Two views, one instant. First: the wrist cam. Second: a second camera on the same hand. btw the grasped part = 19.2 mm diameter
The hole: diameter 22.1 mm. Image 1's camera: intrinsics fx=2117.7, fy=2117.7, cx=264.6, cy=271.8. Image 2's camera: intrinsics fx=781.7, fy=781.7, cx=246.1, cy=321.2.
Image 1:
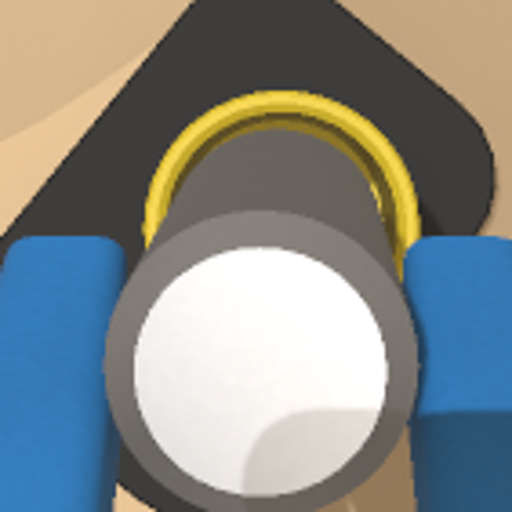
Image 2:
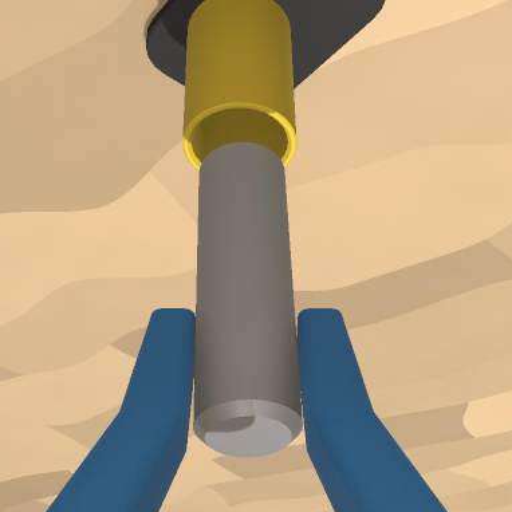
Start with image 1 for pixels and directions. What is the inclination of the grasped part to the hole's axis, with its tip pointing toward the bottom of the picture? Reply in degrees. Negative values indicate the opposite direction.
-6
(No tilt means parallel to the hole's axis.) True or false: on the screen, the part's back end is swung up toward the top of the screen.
False
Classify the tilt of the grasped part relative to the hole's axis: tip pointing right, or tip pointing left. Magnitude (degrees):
1° right
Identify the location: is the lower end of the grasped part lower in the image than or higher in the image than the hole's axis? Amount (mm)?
0.1 mm lower
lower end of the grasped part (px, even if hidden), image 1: (276, 232)
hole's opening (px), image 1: (281, 228)
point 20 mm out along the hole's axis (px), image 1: (281, 235)
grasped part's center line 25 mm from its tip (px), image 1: (272, 271)
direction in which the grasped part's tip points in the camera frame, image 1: [0.02, -0.14, 0.99]
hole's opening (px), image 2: (239, 146)
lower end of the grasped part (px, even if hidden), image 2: (241, 169)
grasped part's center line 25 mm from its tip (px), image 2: (243, 253)
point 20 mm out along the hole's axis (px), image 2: (240, 215)
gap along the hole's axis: 7.0 mm
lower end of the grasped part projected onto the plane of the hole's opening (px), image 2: (241, 145)
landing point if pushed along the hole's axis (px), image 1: (276, 230)
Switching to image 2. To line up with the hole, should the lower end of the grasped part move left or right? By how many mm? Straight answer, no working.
0.5 mm left
